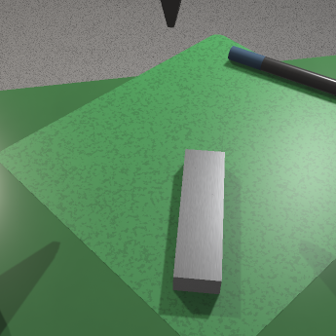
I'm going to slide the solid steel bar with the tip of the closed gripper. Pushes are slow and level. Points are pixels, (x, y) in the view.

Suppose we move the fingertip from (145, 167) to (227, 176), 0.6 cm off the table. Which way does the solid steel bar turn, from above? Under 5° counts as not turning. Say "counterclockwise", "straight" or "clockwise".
clockwise
